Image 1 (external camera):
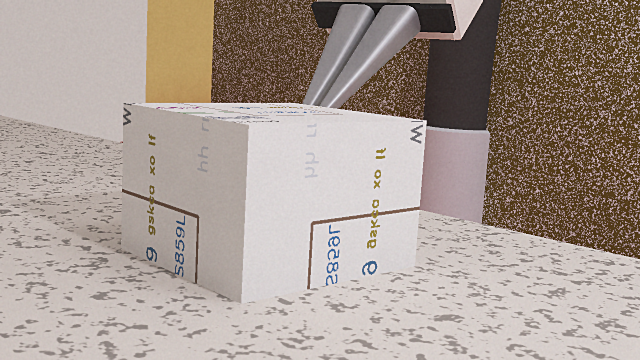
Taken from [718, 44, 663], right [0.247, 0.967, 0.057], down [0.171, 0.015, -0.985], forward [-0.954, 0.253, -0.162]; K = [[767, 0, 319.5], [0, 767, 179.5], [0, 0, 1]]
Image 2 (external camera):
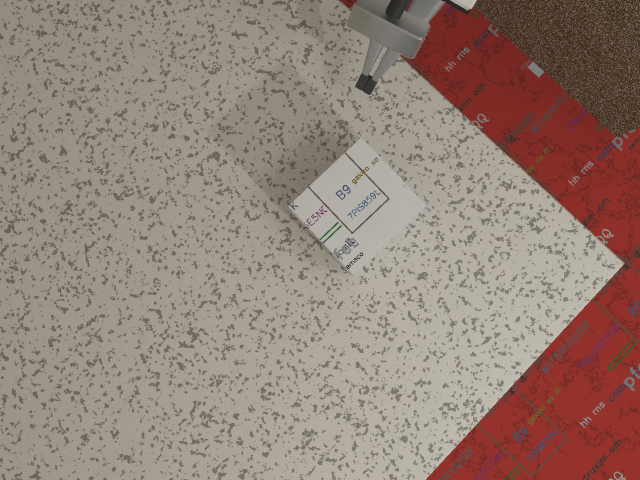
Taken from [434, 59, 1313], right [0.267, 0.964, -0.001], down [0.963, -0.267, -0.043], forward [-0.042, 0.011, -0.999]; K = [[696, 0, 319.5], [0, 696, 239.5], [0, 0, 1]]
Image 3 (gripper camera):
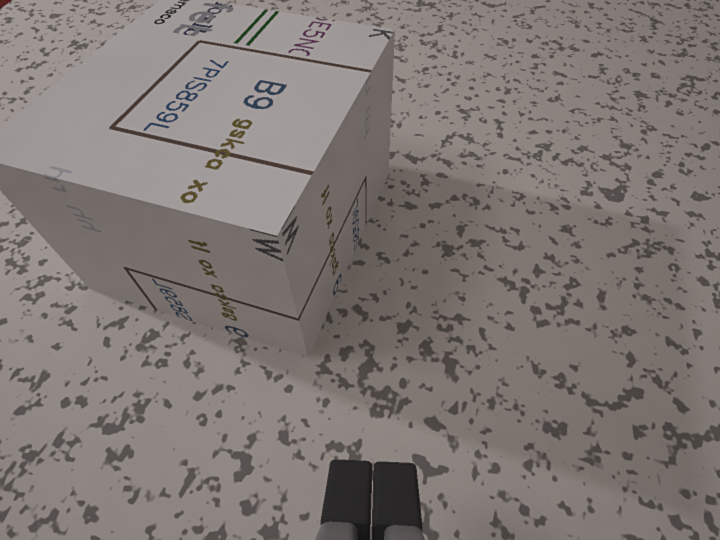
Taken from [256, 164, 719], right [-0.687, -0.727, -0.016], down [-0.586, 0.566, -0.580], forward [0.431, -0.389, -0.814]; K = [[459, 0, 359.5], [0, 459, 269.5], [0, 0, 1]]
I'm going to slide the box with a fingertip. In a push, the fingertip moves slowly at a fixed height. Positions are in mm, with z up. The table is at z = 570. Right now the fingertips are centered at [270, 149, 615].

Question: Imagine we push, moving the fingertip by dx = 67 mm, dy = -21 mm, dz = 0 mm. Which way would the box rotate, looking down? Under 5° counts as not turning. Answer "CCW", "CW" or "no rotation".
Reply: no rotation

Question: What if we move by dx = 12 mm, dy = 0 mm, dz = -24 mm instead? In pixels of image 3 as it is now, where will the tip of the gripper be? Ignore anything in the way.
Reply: [340, 461]
